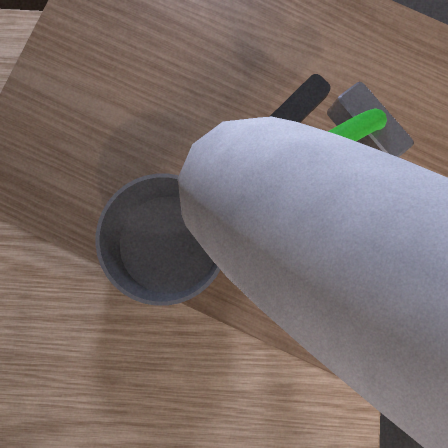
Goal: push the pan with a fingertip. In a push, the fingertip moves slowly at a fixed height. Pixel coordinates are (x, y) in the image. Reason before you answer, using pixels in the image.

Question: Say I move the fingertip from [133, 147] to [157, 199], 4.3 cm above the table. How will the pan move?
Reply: Center of mass: [174, 234]
Looking along the push, its line passes 0.1 cm right of the center of mass.
That leaves almost no lever to turn it.
Answer: It slides along with almost no turn.
